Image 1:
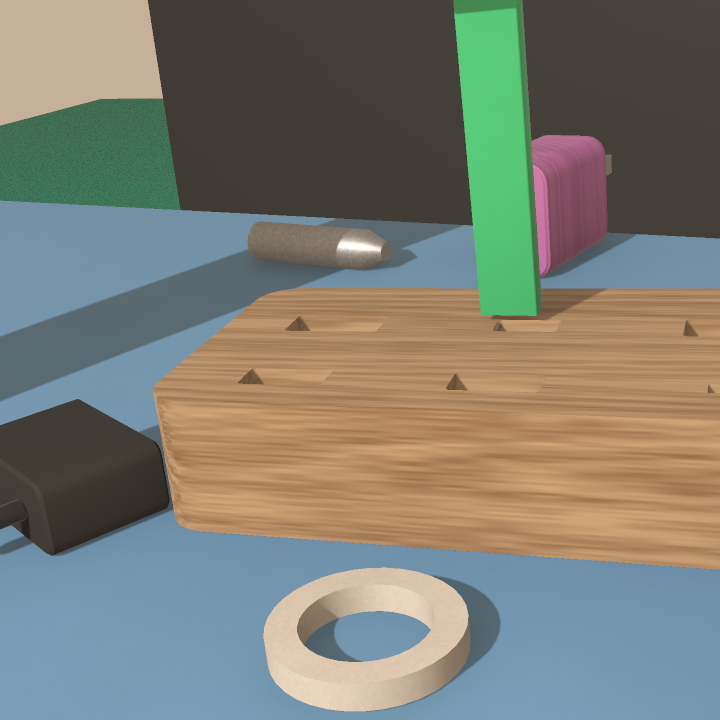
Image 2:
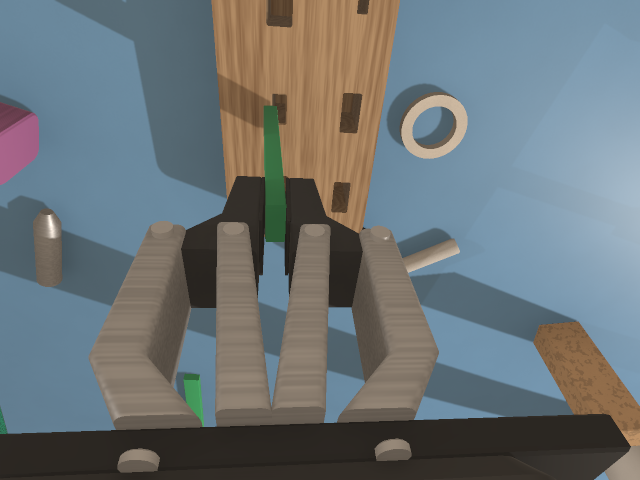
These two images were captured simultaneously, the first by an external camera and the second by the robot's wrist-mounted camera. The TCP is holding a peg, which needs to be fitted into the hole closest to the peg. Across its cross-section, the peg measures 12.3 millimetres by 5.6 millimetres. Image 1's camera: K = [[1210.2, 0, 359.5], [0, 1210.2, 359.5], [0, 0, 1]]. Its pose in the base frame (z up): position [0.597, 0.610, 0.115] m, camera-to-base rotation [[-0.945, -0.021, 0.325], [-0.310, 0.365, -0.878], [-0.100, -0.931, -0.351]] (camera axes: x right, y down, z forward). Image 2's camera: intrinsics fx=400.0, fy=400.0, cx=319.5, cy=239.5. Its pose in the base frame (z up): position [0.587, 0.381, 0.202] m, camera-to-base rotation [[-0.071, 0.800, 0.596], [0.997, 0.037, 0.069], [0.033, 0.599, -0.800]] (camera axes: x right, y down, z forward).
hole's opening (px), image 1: [527, 325]
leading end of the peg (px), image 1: [511, 309]
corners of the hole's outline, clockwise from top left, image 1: [500, 320], [559, 321], [554, 330], [494, 330]
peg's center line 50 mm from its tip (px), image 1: [493, 76]
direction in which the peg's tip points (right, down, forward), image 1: [0.12, 0.90, 0.43]
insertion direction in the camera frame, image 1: [0.10, 0.93, 0.35]
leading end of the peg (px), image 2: [270, 119]
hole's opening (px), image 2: [278, 109]
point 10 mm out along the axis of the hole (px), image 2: [277, 117]
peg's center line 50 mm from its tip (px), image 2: [272, 173]
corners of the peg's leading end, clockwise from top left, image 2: [263, 105], [276, 105], [276, 133], [263, 133]
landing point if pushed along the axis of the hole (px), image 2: [270, 117]
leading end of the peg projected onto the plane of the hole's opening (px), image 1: [512, 320]
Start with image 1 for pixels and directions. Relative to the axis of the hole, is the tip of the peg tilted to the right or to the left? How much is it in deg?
right, 1°
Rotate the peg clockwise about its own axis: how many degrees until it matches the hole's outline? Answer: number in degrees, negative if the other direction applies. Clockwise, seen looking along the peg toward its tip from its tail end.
-1
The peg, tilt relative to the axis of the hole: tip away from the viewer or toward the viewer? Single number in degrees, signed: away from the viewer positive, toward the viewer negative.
5
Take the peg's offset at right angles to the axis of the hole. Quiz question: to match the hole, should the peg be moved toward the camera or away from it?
Toward it
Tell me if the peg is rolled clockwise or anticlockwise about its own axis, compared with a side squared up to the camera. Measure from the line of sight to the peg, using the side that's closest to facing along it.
clockwise
